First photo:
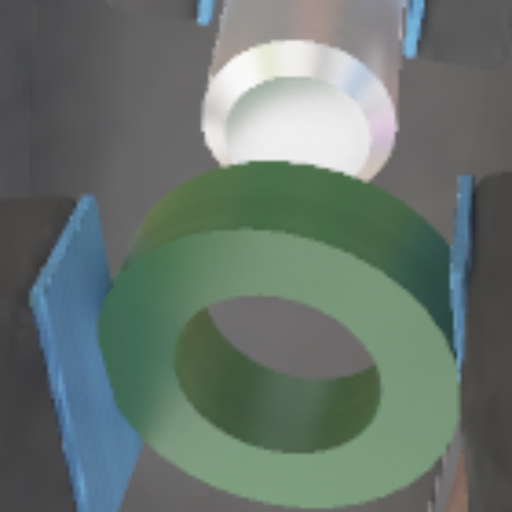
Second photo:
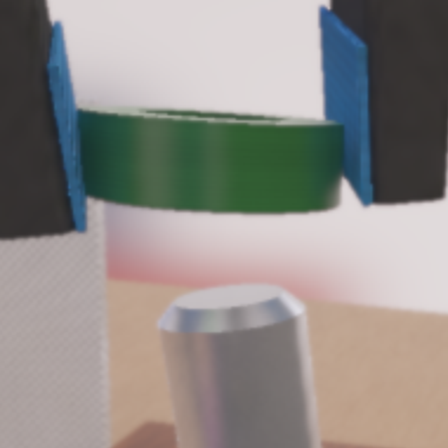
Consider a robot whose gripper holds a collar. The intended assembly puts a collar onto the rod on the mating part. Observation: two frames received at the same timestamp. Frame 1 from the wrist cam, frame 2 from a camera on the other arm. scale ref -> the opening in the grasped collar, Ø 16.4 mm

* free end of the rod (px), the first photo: (297, 137)
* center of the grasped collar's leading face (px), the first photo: (302, 303)
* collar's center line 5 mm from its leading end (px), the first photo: (288, 344)
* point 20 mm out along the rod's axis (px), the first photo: (276, 294)
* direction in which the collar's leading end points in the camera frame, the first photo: [0.15, -0.62, 0.77]
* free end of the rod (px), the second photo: (229, 296)
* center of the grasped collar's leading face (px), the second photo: (213, 199)
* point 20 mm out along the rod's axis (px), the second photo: (200, 97)
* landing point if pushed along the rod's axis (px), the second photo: (225, 279)
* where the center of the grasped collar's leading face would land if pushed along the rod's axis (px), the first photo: (310, 236)
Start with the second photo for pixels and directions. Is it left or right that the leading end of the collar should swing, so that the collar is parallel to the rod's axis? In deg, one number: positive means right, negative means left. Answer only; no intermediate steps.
9
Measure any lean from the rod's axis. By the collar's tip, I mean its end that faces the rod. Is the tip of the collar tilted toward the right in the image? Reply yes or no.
no
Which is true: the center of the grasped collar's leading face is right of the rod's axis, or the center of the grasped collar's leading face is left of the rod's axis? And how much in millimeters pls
left, 0.2 mm
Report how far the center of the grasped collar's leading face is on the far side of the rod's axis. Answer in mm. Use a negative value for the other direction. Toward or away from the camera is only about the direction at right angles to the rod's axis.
10.0
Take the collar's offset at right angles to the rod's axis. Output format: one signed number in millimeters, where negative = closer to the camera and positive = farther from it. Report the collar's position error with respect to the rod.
10.0
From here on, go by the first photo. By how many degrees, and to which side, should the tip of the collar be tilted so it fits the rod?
8° to the left
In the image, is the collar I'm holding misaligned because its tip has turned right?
Yes
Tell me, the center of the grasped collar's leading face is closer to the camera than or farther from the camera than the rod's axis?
farther
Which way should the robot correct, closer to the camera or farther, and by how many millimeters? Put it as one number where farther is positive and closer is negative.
-9.8 mm
